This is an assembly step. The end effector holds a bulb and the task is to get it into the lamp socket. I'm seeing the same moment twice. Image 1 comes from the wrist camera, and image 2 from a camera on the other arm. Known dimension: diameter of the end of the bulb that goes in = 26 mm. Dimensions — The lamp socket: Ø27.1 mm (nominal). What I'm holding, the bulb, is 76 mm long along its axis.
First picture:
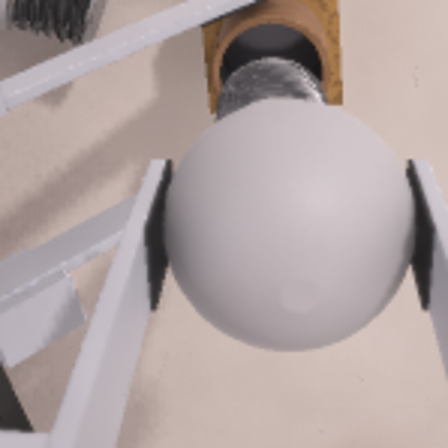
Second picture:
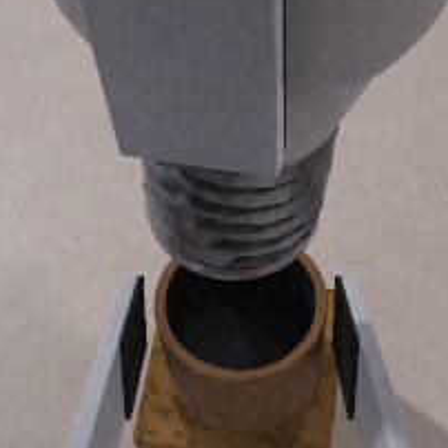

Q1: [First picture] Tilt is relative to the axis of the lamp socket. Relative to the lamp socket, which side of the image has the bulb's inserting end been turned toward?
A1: Left
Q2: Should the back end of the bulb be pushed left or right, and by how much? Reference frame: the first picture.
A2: Left, 4°
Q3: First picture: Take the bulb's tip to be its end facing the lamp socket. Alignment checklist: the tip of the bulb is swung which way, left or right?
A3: left
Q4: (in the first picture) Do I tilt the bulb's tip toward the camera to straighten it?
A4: No.
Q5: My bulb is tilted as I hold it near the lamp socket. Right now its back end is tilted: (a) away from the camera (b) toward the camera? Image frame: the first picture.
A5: a
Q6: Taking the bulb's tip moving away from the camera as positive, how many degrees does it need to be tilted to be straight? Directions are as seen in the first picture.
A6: 3°
